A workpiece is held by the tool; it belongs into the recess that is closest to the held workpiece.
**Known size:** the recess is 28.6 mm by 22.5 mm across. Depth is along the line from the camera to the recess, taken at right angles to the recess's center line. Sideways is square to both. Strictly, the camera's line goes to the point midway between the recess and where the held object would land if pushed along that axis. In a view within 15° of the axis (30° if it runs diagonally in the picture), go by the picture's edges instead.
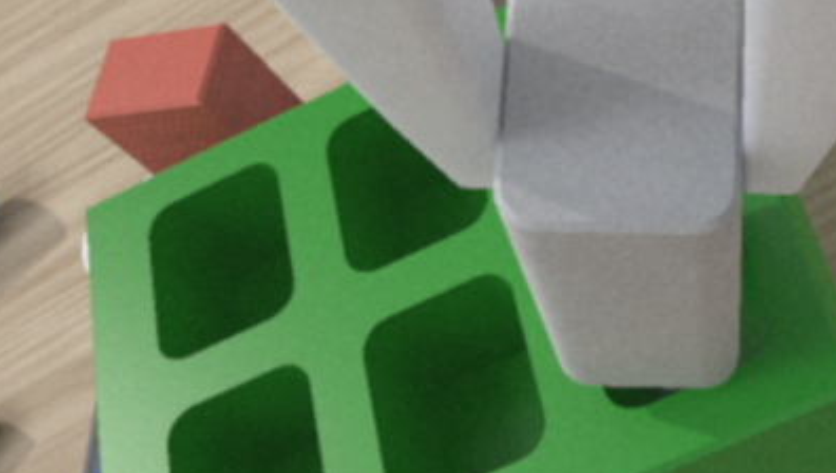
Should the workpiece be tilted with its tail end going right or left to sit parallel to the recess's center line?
Left
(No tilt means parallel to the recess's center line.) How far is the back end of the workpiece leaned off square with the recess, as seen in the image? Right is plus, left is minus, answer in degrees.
10°
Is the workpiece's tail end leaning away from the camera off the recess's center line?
No
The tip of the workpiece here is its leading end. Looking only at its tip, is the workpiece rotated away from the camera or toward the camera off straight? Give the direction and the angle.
Away from the camera, 17°
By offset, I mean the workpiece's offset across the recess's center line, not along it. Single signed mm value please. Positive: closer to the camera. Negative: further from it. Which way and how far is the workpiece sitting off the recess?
1
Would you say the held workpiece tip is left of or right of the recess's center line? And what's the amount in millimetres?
1 mm left
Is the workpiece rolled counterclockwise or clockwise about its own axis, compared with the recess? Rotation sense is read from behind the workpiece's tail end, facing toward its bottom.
Clockwise
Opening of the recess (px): (665, 290)
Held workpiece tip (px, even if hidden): (651, 279)
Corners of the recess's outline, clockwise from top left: (560, 238), (715, 167), (782, 347), (611, 420)
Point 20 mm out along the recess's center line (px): (603, 205)
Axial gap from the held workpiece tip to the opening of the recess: 5 mm
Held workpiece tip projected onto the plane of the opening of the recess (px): (665, 297)
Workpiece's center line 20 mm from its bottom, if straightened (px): (585, 191)
